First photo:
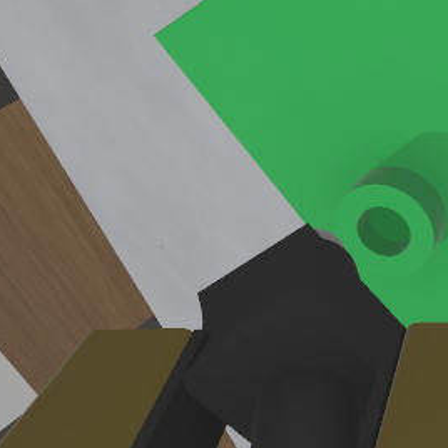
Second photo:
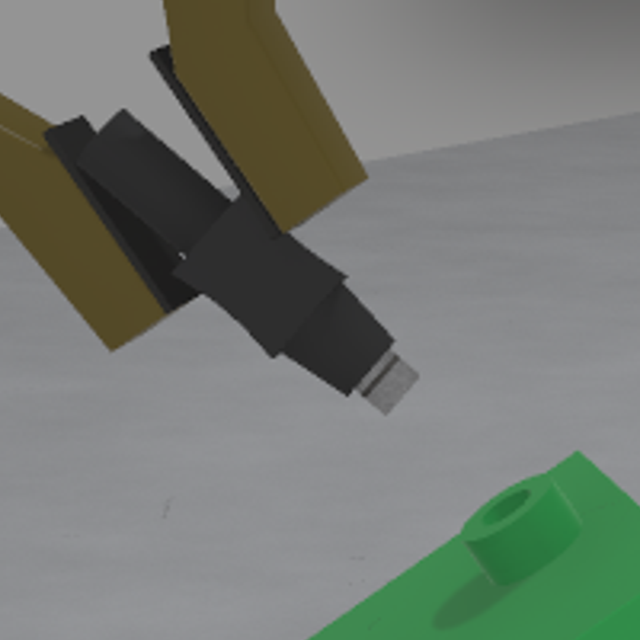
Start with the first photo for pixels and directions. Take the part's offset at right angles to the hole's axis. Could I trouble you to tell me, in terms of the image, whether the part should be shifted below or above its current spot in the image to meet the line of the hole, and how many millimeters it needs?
Below, 6.4 mm

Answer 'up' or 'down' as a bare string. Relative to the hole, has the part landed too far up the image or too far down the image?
up

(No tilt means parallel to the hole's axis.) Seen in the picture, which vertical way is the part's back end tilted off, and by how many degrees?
Down, 4°

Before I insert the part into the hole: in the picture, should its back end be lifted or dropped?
Lifted

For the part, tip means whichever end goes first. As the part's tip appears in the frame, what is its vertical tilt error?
Tip tilted up

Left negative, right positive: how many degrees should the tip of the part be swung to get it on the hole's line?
19°

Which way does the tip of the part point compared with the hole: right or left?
Left
